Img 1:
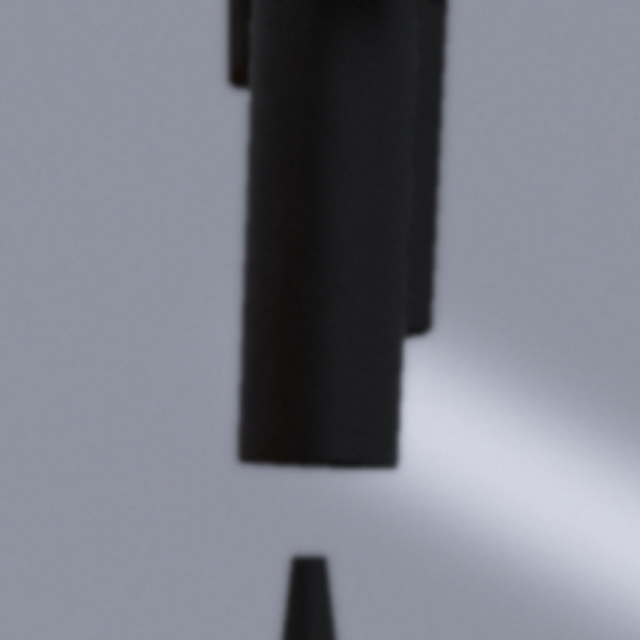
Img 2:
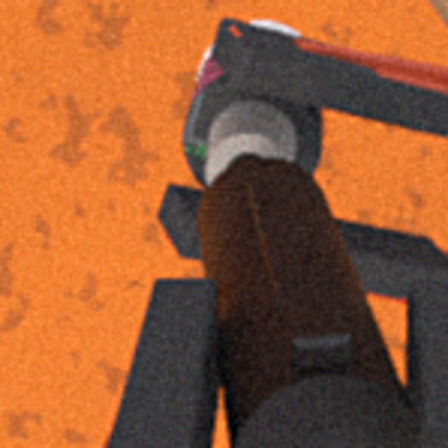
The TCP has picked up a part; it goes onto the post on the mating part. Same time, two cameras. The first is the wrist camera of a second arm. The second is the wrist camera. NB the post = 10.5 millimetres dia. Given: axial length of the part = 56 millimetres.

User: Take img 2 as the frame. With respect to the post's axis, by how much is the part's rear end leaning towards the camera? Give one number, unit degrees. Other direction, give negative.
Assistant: +1.1
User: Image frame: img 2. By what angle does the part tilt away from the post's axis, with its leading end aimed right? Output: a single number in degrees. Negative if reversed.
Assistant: -6.5
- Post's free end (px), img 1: [309, 556]
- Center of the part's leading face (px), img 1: [317, 466]
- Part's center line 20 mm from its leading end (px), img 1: [327, 221]
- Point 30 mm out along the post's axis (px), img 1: [309, 204]
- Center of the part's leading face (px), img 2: [263, 219]
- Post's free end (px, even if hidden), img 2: [244, 197]
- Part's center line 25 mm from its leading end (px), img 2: [286, 305]
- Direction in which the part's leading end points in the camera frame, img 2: [-0.11, -0.34, 0.93]
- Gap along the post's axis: 0.0074 m
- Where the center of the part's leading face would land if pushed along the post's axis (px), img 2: [265, 197]
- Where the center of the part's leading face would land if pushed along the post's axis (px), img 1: [317, 554]
